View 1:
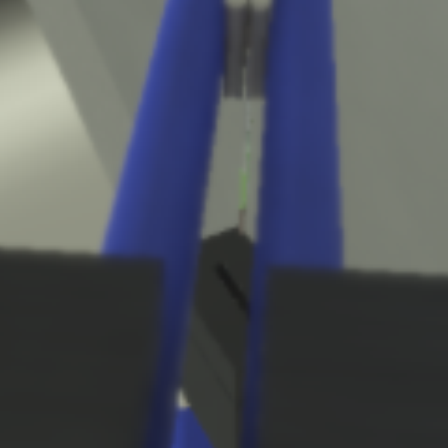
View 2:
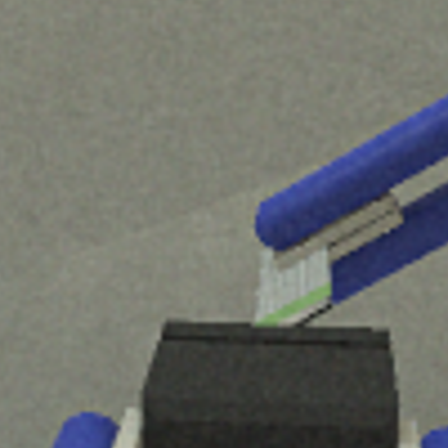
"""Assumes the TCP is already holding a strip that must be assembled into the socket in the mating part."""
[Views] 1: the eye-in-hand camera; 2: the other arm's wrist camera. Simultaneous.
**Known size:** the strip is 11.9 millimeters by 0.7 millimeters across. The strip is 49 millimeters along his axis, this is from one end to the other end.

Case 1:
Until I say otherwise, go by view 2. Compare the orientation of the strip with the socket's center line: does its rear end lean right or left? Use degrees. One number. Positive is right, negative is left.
-1
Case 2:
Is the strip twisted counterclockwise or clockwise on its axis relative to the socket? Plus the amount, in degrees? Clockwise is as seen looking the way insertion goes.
clockwise, 32°
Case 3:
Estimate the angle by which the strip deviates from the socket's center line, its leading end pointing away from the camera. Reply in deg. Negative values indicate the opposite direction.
-2
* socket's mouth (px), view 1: (237, 292)
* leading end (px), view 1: (243, 203)
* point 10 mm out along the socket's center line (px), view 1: (238, 241)
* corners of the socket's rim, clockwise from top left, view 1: (213, 266), (222, 263), (263, 320), (253, 324)
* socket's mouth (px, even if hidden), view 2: (275, 381)
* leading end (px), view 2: (292, 327)
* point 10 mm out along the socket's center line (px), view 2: (278, 350)
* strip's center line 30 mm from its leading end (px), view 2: (293, 265)
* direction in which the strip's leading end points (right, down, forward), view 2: [-0.02, 0.37, -0.93]
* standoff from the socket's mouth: 18 mm
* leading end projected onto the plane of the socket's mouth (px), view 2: (288, 381)
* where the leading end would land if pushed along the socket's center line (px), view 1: (242, 300)
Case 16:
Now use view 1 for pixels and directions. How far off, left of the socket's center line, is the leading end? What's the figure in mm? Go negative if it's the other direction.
-1
